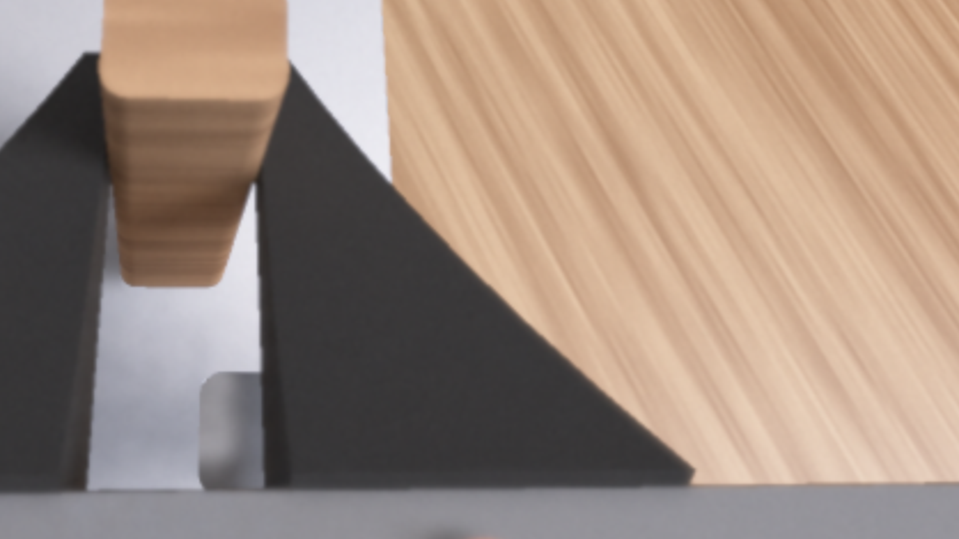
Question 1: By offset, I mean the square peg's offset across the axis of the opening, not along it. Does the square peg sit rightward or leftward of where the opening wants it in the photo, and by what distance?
Leftward, 11.8 mm
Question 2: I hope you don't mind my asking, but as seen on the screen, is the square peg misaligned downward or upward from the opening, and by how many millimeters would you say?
Upward, 23.2 mm
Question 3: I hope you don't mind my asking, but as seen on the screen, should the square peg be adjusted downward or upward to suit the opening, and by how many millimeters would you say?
Downward, 23.2 mm
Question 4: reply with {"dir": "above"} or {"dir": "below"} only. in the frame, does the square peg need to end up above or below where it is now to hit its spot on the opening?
{"dir": "below"}
